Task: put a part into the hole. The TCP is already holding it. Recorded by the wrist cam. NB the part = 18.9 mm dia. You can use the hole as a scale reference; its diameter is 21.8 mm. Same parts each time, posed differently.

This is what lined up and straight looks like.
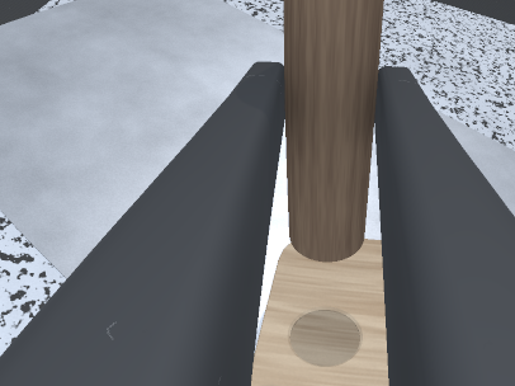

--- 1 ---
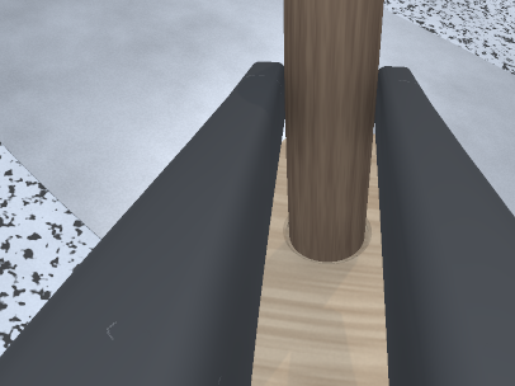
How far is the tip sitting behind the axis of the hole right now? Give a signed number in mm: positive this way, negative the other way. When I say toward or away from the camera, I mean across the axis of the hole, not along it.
-5
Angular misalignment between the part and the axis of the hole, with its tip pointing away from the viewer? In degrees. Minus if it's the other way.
-2

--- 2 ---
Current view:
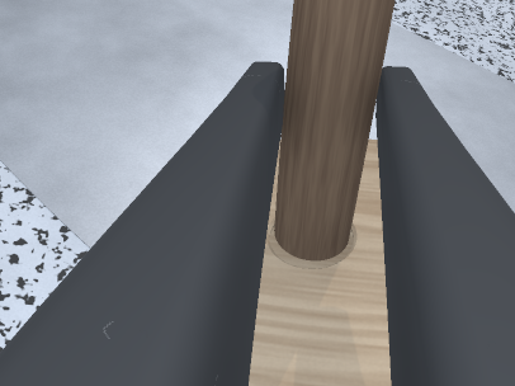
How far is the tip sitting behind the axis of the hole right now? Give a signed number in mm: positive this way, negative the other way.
-2

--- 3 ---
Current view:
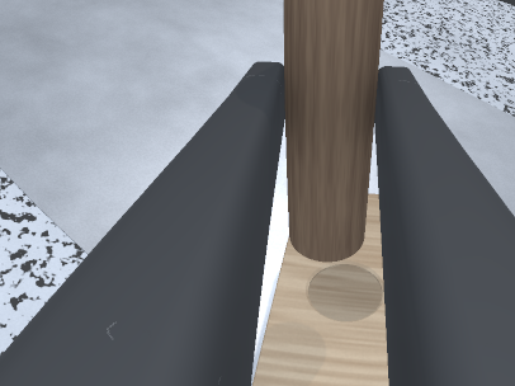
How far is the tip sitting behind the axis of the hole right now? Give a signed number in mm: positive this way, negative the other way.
-5
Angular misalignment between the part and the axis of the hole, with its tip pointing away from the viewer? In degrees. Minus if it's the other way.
0

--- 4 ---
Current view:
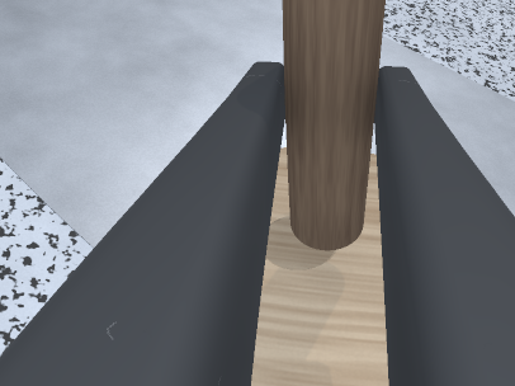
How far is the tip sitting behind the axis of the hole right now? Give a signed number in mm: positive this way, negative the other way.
-7
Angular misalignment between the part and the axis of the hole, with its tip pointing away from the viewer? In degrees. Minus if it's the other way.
+7

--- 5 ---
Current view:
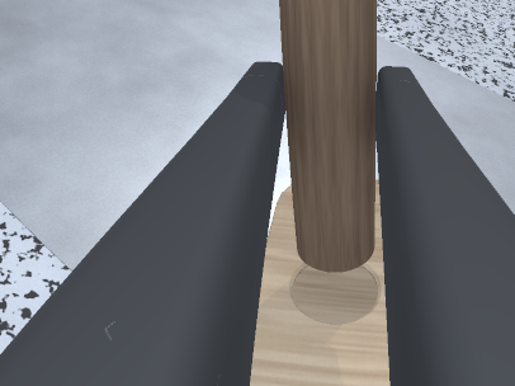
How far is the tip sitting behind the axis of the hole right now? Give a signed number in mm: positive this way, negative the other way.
+3
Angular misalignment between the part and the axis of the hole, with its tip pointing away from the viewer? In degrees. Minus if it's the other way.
-7

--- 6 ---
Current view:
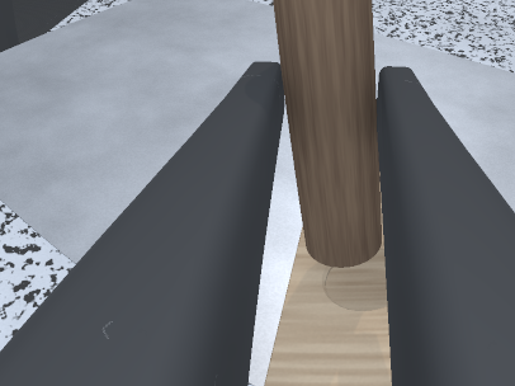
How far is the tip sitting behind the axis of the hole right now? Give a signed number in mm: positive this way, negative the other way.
+5

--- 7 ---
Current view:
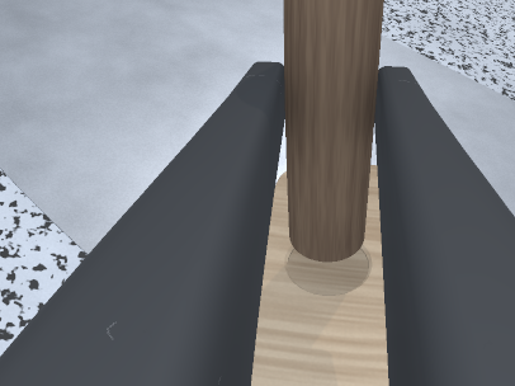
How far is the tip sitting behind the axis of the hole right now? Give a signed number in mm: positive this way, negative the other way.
-1
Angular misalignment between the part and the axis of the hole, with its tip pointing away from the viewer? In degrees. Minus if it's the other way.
+1
